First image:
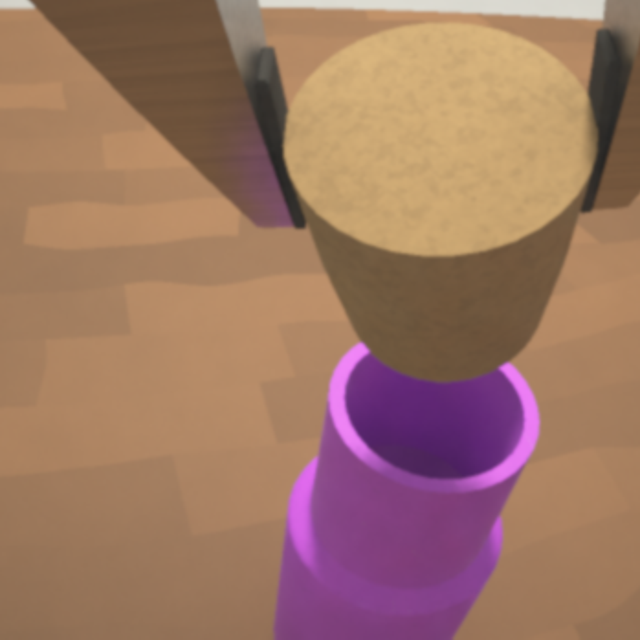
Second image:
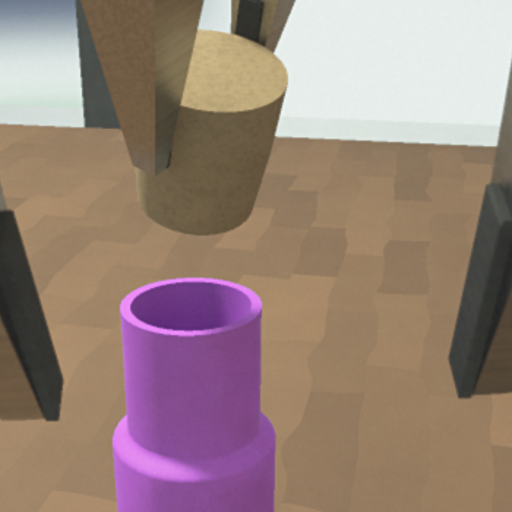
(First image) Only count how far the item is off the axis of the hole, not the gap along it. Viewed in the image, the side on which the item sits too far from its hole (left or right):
Left
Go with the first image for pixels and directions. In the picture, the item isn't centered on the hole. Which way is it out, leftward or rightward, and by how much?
Leftward, 3.2 mm
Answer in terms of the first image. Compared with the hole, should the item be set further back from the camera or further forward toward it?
Further back
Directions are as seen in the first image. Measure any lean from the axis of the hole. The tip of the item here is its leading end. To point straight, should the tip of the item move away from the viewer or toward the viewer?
toward
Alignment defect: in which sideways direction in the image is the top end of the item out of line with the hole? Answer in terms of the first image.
Left
